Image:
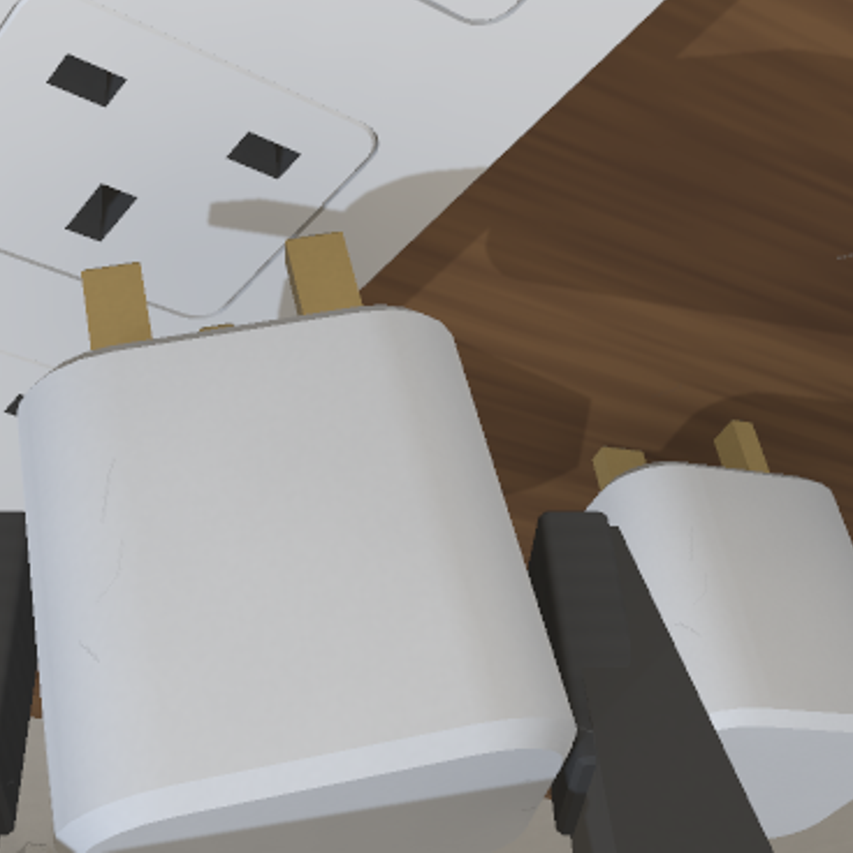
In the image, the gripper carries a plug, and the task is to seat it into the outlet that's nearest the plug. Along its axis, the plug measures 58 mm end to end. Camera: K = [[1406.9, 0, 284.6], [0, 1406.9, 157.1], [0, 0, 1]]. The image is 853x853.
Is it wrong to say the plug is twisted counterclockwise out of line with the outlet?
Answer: No

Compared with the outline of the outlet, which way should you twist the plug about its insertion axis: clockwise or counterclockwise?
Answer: Twist it clockwise.

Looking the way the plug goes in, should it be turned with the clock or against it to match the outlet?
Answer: With it

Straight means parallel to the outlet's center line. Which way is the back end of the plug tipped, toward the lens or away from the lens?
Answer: Away from the lens

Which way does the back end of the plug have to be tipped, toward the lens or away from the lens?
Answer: Toward the lens

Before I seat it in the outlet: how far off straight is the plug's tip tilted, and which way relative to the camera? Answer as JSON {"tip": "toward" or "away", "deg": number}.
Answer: {"tip": "toward", "deg": 6}

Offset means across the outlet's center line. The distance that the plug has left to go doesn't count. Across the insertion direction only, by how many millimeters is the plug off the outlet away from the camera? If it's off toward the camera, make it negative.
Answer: +13 mm

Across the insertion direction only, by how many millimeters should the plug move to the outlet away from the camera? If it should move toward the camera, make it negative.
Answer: -13 mm

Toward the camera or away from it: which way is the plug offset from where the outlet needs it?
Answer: Away

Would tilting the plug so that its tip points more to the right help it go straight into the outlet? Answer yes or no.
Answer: yes

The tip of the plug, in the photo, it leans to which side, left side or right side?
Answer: left

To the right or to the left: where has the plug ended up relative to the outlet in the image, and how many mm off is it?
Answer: To the right, 9 mm
